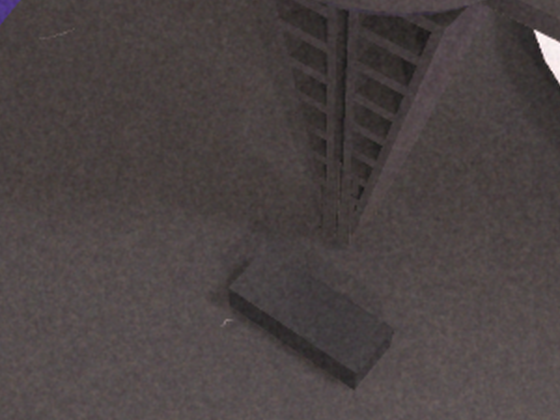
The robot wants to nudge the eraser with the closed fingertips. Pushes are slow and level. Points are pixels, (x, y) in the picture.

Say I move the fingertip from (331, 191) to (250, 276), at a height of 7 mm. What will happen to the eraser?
It slides, and turns counterclockwise by about 30° (seen from above).
